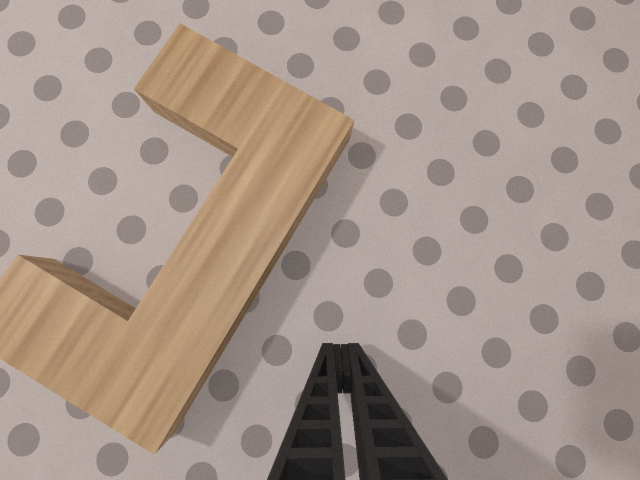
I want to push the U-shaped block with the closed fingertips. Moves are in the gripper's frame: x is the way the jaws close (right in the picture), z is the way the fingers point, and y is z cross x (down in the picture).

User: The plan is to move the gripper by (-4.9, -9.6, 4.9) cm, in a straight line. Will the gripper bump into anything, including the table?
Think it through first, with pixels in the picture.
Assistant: Path of the gripper's tip: (340, 352) to (202, 48)
Height above the table: 0.5 cm to 1.4 cm
After 3.6 cm, a finger hits the U-shaped block at (271, 256).
Answer: Yes.

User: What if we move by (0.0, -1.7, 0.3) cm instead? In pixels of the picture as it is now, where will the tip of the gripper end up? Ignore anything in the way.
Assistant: (341, 307)
